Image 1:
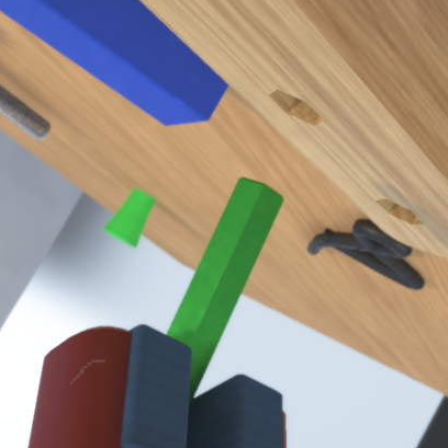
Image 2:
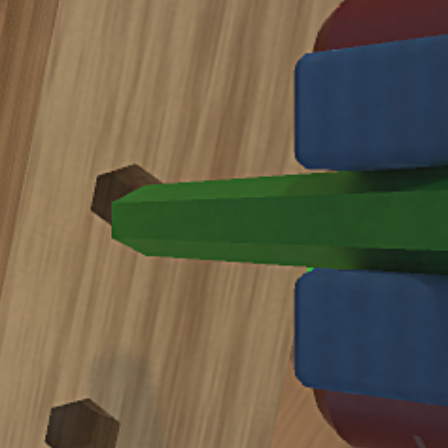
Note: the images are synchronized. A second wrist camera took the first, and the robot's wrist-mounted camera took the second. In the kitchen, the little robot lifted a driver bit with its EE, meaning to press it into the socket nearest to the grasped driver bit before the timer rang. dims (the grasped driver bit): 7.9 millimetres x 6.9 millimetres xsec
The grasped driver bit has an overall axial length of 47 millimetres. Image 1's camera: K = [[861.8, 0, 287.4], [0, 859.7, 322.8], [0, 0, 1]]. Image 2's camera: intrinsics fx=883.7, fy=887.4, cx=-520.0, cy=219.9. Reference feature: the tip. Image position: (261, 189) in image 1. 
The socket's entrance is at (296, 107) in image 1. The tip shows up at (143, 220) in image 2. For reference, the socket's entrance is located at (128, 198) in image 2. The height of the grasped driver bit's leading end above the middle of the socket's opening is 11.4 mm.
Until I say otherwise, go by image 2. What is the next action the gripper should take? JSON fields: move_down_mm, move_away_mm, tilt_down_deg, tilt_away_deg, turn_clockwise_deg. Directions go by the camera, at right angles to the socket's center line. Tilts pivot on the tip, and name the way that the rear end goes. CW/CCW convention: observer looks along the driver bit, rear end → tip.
{"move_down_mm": -2.8, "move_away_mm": 3.1, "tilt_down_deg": -3, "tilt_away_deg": -5, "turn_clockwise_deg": 11}
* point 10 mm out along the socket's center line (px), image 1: (260, 170)
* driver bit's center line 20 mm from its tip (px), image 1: (201, 317)
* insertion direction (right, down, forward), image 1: [0.48, -0.87, 0.09]
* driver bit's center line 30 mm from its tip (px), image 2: (349, 220)
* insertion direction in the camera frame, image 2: [0.28, 0.04, 0.96]
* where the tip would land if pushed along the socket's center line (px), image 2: (103, 223)
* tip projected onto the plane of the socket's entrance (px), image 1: (300, 120)
